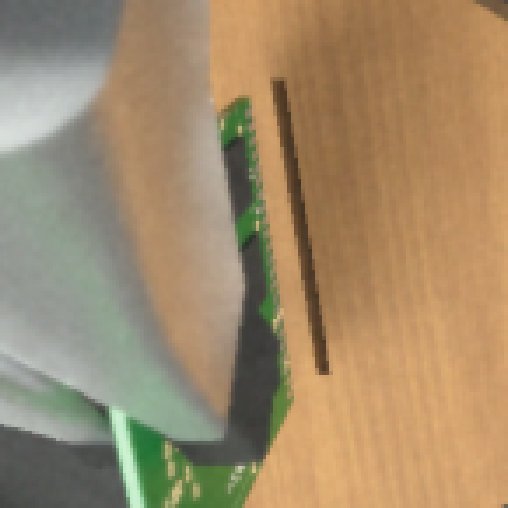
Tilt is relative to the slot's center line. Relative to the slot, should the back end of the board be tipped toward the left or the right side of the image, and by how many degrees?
Toward the left side, 3 degrees

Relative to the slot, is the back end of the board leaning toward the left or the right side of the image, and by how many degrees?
Toward the right side, 3 degrees

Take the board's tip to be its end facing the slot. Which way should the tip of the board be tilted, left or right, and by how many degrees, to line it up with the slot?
Right, 3 degrees

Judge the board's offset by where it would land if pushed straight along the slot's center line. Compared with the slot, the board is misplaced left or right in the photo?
Left

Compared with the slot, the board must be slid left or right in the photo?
Right

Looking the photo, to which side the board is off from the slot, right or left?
Left
